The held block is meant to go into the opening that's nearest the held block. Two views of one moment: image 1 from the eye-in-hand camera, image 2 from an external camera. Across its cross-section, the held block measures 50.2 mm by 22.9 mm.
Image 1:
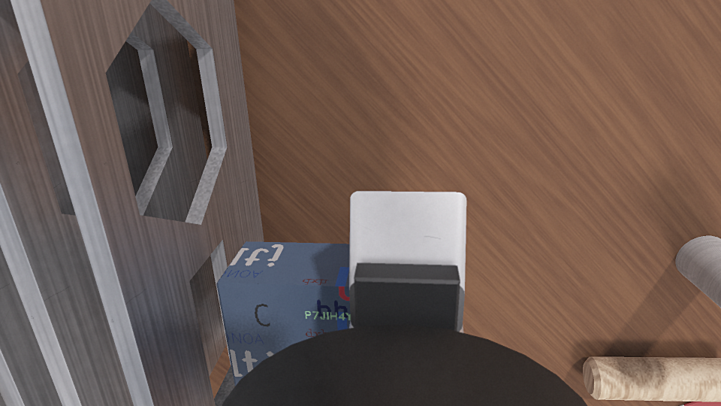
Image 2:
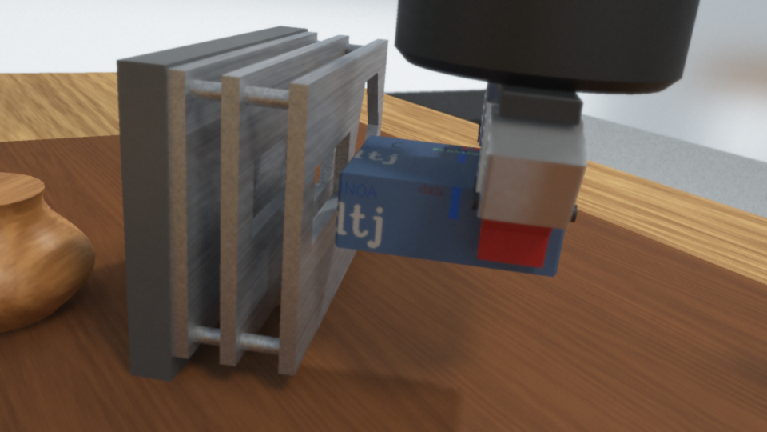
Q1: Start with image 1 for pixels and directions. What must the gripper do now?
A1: It's lined up and straight, so push it straight in.
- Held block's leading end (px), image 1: (241, 330)
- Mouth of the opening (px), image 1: (220, 330)
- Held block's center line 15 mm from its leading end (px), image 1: (289, 332)
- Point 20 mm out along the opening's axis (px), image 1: (283, 332)
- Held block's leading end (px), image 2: (352, 185)
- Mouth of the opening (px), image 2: (332, 183)
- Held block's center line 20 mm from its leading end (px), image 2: (414, 193)
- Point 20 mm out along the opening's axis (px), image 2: (393, 191)
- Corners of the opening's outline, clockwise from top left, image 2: (350, 131), (345, 194), (311, 245), (315, 168)
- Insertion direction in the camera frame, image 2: [-0.99, -0.13, 0.11]
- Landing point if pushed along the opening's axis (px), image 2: (332, 183)
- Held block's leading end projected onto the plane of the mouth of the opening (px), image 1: (220, 330)
